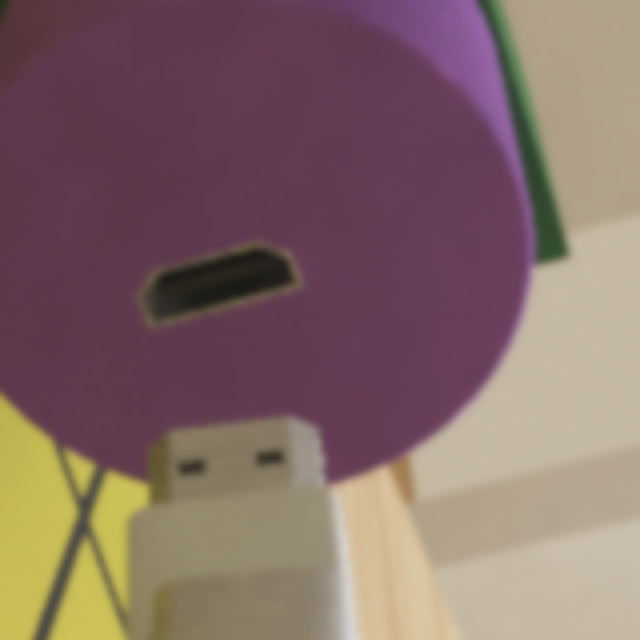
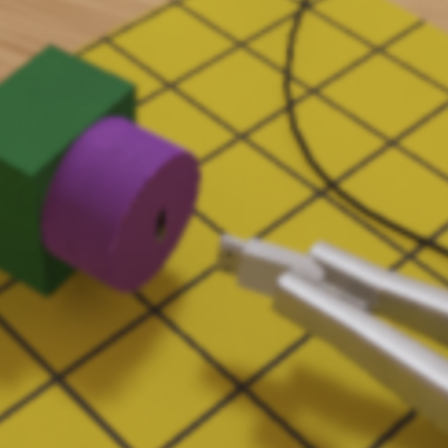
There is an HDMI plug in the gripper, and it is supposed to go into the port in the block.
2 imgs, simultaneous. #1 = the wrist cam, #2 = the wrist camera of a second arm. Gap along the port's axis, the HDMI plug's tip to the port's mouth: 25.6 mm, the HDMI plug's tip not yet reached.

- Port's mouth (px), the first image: (216, 281)
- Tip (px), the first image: (232, 439)
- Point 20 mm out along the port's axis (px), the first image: (207, 411)
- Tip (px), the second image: (218, 254)
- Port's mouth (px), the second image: (160, 226)
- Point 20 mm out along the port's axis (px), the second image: (206, 250)
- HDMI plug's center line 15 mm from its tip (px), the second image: (259, 267)
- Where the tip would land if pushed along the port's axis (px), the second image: (159, 222)
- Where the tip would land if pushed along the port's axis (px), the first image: (240, 269)
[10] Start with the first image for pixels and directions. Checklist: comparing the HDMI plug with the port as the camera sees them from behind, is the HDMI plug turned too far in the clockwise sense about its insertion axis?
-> Yes
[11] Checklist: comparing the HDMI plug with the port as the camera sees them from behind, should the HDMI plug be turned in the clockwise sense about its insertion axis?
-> No
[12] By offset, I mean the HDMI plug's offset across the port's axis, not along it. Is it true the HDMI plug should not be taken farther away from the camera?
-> No
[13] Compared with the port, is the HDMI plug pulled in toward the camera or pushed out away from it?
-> Pulled in
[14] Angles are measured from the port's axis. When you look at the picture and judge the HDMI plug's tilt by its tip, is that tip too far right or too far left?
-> The tip is too far left.
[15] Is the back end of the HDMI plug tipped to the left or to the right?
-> right
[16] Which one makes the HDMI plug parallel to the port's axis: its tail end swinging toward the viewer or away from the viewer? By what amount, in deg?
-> 11° toward
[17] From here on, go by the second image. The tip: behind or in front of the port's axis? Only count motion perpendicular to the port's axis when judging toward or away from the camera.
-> In front
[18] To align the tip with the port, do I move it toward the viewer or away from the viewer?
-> Away
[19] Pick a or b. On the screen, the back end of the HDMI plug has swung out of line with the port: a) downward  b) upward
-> b
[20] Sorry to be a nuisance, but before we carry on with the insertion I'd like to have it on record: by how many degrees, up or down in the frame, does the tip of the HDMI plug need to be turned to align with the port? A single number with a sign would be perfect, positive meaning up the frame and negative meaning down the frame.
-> +10°
